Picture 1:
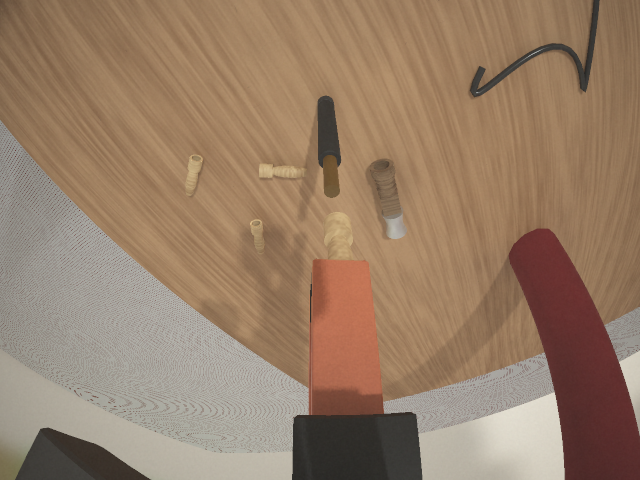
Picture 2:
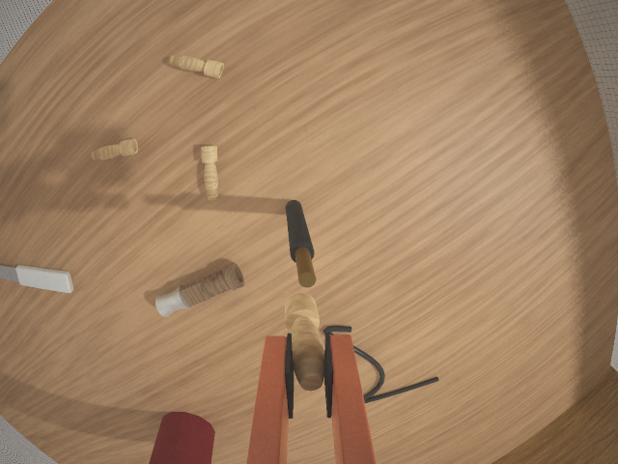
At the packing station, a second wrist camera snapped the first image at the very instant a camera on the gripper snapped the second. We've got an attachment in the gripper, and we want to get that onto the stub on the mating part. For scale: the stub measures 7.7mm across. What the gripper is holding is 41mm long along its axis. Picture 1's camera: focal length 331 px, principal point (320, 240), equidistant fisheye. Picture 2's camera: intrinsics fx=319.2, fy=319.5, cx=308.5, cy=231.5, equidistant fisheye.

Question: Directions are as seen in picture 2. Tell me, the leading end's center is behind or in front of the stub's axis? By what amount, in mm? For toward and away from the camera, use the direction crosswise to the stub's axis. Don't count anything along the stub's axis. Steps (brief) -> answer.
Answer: Picture 2: leading end at (300, 305), stub at (307, 279)
Picture 1: leading end at (336, 222), stub at (331, 191)
Let g be the gap along the axis, d the offset away from picture 2's camera, and s the offset to the right in picture 2
s ≈ -4.5 mm
In picture 2 it looks 9.4 mm out along the axis: 0.47 g + 0.88 d + 0.03 s = 9.4
In picture 1 it looks 13.8 mm out along the axis: 0.58 g + 0.03 d - 0.82 s = 13.8
Solving: g = 17.3 mm, d = 1.6 mm
Answer: Behind, 1.6 mm
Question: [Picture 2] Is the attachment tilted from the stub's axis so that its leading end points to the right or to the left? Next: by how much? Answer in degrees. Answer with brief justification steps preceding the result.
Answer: Leading end at (300, 305)
30 mm back along its center line: (307, 358)
If it were straight, that would be at (307, 356)
The difference has a component of 0.4 px to the right
At about 3.23 px/mm, that's 0.4 / 3.23 = 0.1 mm
Its back end leans asin(0.1 / 30) = 0° that way
Answer: 0°
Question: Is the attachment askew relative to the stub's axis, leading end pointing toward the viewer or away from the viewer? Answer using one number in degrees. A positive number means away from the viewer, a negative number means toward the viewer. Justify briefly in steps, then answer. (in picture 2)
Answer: If it were straight, the attachment would be seen about 33° from end-on
It's seen about 34° from end-on
Its back end leans 34 - 33 = 1° away from the viewer, so its leading end points toward the viewer
Answer: -1
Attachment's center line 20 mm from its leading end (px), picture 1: (340, 254)
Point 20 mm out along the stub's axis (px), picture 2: (312, 304)
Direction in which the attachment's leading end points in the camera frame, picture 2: [-0.10, -0.35, 0.93]
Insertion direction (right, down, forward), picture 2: [-0.09, -0.33, 0.94]
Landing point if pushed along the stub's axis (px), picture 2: (297, 284)
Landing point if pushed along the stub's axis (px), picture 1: (335, 198)
